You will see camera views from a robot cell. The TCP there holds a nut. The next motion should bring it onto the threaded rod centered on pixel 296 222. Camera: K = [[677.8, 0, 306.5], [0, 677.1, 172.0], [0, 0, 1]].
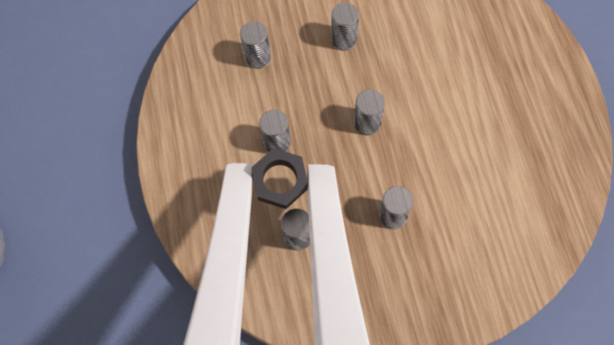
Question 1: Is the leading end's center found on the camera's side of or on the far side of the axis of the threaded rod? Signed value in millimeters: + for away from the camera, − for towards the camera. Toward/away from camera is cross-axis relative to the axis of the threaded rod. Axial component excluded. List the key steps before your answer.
Leading end at (279, 181), threaded rod at (296, 222)
Gap along the axis ≈ 2.4 mm
Pushed straight on, it lands at (280, 184)
Its miss has a component of 40.2 px away from the camera
Scale that way ≈ 3.72 px/mm
Offset = 40.2 / 3.72 = 10.8 mm
=> +10.8
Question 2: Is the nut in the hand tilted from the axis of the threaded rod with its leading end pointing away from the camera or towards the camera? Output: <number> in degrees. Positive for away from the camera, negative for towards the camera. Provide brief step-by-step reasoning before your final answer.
Leading end at (279, 181)
10 mm back along its center line: (279, 173)
If it were straight, that would be at (277, 167)
The difference has a component of 6.6 px towards the camera
At about 3.87 px/mm, that's 6.6 / 3.87 = 1.7 mm
Its tail end leans asin(1.7 / 10) = 10° that way, so its leading end points away from the camera
=> +10
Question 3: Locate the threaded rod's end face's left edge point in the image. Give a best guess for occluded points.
(281, 225)
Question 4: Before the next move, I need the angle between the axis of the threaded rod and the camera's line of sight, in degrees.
16°
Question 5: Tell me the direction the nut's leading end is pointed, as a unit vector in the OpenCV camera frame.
[-0.04, 0.19, 0.98]
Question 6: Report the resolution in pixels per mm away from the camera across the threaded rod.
3.8
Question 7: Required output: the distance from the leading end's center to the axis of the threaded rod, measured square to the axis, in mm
11.0 mm
